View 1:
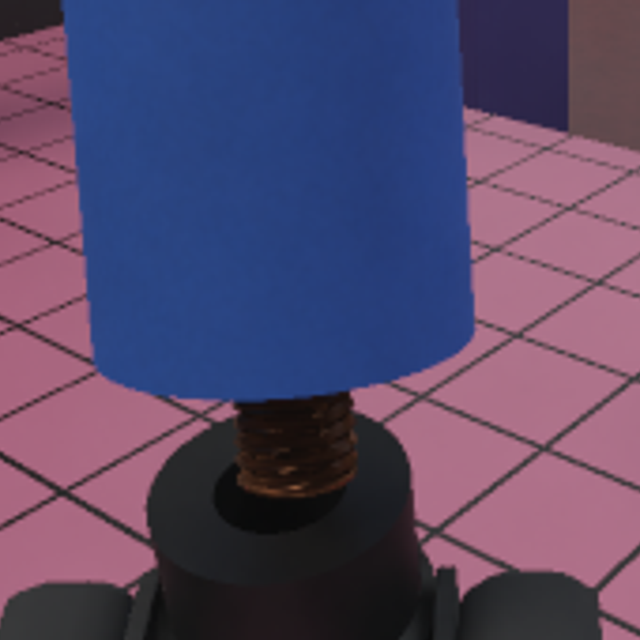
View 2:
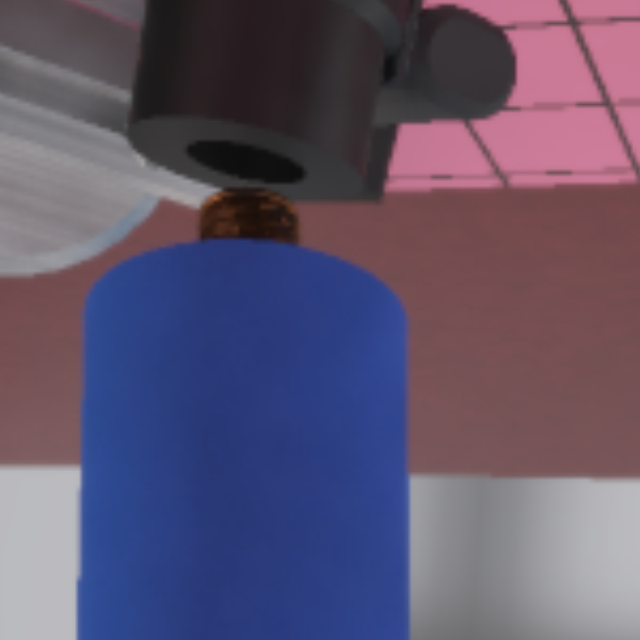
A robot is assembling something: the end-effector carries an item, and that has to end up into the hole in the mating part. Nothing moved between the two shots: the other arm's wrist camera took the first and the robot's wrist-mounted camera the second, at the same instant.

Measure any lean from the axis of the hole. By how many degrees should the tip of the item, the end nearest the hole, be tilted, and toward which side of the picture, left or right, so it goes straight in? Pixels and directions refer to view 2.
7° to the right
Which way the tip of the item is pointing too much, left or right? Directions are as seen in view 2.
It points too much to the left.
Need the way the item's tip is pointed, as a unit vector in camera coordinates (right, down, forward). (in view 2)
[-0.04, -0.96, 0.28]
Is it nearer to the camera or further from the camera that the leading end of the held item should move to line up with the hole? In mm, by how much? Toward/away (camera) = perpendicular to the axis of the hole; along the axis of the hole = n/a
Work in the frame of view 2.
Nearer, 3.6 mm
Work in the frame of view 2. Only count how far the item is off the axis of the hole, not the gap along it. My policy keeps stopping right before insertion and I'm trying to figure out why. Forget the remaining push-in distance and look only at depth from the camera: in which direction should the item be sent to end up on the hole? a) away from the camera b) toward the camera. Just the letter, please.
b
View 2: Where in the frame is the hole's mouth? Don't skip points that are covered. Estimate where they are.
(246, 162)
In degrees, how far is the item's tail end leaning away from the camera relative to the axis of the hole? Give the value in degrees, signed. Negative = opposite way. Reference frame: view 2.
-18
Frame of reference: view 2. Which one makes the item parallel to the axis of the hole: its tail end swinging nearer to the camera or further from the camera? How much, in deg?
Further, 18 degrees
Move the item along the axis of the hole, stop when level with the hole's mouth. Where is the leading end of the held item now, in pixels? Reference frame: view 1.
(303, 509)
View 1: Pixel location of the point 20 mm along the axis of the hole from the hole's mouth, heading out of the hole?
(250, 295)
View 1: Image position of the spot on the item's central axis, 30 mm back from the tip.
(273, 116)
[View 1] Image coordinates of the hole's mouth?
(280, 486)
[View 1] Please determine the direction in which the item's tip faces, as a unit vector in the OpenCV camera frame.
[0.02, 0.98, 0.21]
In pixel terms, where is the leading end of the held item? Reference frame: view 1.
(298, 476)
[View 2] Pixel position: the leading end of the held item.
(249, 213)
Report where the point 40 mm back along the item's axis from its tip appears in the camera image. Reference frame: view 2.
(246, 605)
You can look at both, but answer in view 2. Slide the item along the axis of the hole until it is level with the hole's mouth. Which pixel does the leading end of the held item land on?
(255, 175)
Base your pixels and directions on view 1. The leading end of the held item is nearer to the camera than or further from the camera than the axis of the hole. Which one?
Nearer
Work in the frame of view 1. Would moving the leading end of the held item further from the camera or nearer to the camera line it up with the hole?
Further
